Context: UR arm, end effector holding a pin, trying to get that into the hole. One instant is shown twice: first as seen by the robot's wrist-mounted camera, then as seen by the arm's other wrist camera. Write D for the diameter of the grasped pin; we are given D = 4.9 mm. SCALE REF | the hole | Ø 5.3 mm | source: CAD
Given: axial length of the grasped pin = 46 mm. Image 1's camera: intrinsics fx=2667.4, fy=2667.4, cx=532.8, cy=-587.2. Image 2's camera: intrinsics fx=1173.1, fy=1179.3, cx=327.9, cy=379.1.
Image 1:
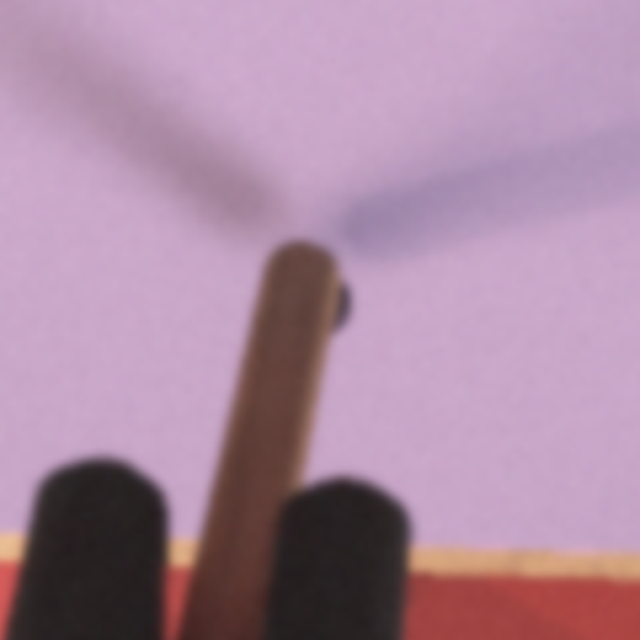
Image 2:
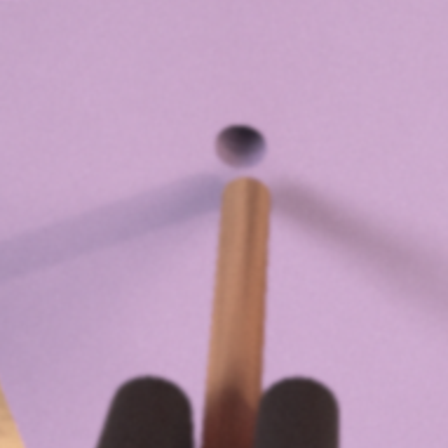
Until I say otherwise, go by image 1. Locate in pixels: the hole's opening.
(311, 303)

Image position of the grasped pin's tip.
(301, 276)

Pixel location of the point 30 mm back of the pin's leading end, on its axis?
(235, 591)

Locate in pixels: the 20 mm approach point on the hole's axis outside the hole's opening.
(277, 506)

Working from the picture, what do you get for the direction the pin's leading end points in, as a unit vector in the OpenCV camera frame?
[0.03, -0.21, 0.98]

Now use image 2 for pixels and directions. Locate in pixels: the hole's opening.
(240, 147)

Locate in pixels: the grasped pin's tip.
(246, 196)

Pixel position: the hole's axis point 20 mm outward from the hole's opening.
(226, 280)

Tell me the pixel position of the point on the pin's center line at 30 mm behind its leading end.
(231, 427)

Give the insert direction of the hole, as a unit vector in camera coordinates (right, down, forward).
[0.01, -0.72, 0.70]

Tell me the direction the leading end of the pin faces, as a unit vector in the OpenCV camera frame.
[-0.01, -0.73, 0.68]

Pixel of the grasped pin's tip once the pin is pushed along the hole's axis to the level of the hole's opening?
(248, 178)

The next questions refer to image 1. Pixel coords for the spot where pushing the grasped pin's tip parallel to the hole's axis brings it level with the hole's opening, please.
(306, 249)

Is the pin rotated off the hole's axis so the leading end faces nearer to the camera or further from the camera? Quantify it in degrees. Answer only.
Further, 1.4°

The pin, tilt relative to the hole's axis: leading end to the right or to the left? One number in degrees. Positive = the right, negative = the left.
1.0

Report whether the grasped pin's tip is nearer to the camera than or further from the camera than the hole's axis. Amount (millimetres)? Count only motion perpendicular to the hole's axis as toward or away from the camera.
Nearer, 3.7 mm

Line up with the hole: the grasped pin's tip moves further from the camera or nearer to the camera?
Further

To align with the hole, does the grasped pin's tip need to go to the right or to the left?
Right
